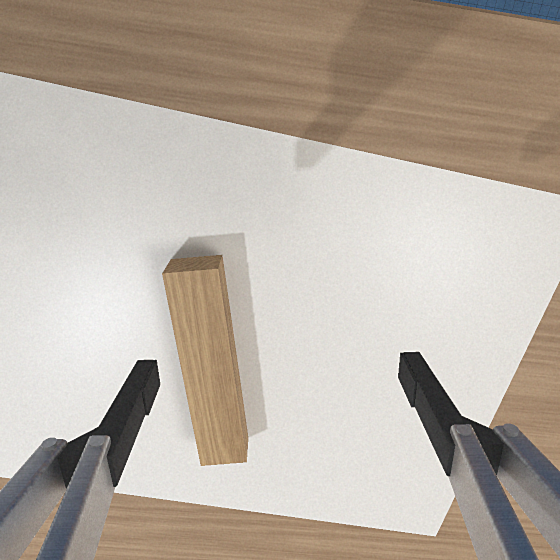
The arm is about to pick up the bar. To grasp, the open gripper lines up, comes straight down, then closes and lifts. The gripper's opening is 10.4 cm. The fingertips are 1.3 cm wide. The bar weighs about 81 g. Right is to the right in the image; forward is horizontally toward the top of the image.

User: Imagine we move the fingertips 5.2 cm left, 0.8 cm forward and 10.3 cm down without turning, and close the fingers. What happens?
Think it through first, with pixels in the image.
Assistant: Open fingertips: (113, 269) and (276, 264)
Their height above the table: 1.2 cm
Way in: clear.
The fingers overlap it by 1.3 cm from their tips.
Width at the pads: 3.4 cm
Once gripped, the pads press on it head-on.
Weight: about 81 g
Center of mass: (210, 366), 7.5 cm horizontally from the middle of where it's gripped
The pads can hold that.
Answer: It's held firmly, and lifts cleanly.
